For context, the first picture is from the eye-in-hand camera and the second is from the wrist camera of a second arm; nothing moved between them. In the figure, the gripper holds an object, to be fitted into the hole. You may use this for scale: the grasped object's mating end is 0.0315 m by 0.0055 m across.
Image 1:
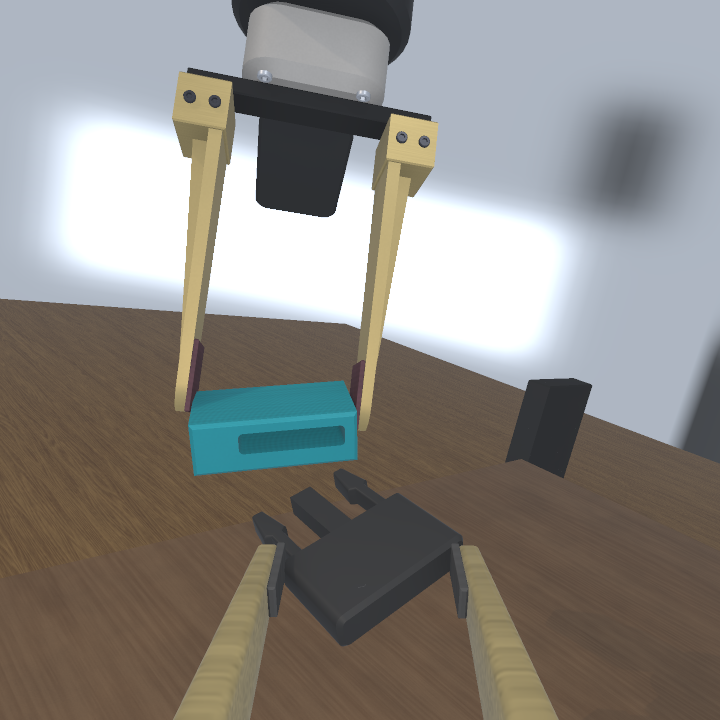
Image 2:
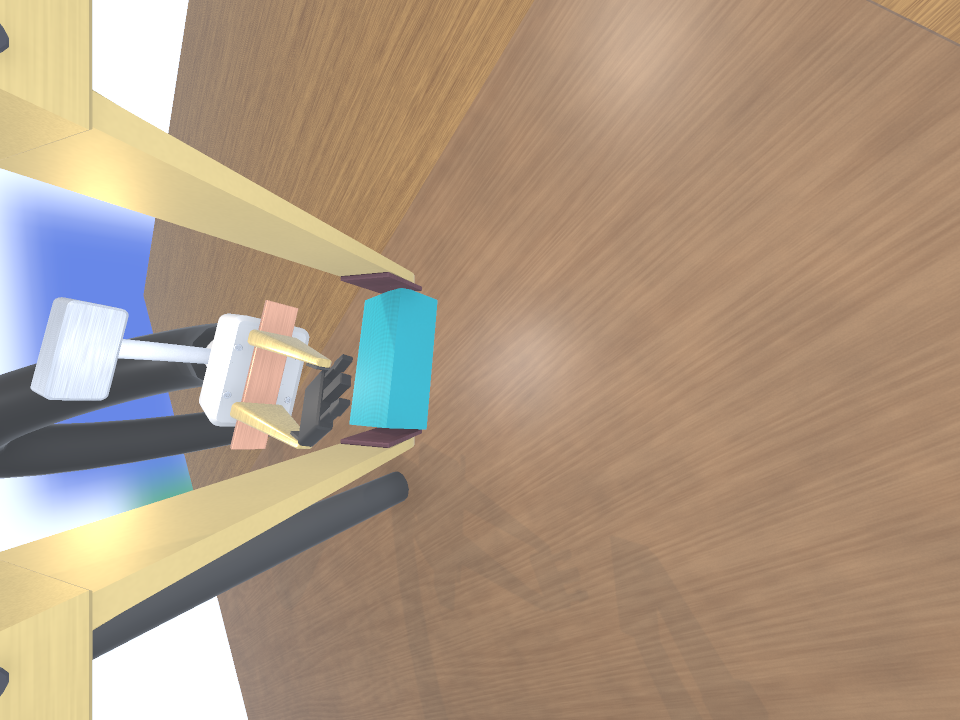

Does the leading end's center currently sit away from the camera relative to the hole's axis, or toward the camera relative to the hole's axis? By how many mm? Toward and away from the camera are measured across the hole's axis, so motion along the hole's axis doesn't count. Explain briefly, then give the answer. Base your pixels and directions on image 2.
Image 2: leading end at (346, 378), hole at (371, 375)
Image 1: leading end at (300, 499), hole at (292, 439)
Let g be the gap along the axis, d the offset away from image 2's camera, and s the offset downward in image 2
s ≈ 0.5 mm
In image 2 it looks 11.5 mm out along the axis: 0.49 g - 0.87 d = 11.5
In image 1 it looks 15.9 mm out along the axis: 0.46 g + 0.84 d + 0.3 s = 15.9
Solving: g = 28.8 mm, d = 3.0 mm
So: 3.0 mm away
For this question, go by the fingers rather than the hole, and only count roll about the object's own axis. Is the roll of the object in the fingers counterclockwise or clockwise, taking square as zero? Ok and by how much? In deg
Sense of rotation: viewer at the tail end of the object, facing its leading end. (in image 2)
9° counterclockwise
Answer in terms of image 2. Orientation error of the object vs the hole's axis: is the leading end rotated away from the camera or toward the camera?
away
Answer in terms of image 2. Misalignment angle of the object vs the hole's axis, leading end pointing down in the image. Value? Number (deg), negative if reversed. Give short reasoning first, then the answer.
Leading end at (346, 378)
30 mm back along its center line: (319, 405)
If it were straight, that would be at (320, 381)
The difference has a component of 24.0 px down in the image
At about 1.86 px/mm, that's 24.0 / 1.86 = 12.9 mm
Its tail end leans asin(12.9 / 30) = 25° that way, so its leading end points up in the image
So: -25
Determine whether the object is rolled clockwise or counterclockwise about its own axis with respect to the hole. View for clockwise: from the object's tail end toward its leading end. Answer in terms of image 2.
counterclockwise
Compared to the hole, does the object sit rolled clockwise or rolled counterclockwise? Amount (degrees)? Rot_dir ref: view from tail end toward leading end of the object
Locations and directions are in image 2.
9° counterclockwise
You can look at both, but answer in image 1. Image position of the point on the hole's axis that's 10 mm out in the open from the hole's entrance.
(295, 455)
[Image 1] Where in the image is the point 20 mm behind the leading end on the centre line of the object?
(344, 536)
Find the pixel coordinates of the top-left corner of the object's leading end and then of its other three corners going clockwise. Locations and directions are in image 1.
(251, 516), (342, 467), (344, 483), (256, 533)
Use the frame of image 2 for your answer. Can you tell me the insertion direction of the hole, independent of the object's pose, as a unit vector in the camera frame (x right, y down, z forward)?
[0.73, -0.08, -0.68]
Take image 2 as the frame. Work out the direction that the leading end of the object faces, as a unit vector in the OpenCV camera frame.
[0.68, -0.51, -0.53]
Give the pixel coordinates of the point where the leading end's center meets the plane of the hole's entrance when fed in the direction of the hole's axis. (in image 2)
(377, 375)
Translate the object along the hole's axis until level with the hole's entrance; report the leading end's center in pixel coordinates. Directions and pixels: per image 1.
(292, 448)
